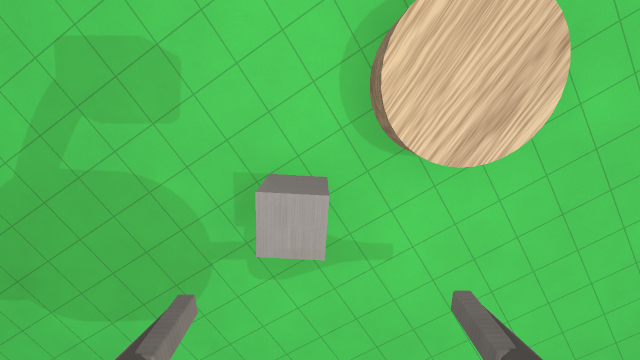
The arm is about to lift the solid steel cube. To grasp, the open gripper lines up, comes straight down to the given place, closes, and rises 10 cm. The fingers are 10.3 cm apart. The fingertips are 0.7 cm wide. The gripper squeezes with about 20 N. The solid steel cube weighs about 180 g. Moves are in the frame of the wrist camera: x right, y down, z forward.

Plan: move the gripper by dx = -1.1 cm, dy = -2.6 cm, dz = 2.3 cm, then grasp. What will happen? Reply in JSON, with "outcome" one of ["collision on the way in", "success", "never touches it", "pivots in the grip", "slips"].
{"outcome": "success"}

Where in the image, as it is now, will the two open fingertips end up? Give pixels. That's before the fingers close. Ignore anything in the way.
(196, 228) and (405, 225)

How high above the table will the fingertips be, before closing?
0.7 cm

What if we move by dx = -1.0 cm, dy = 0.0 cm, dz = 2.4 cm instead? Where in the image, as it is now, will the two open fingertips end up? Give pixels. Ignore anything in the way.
(200, 280) and (407, 277)
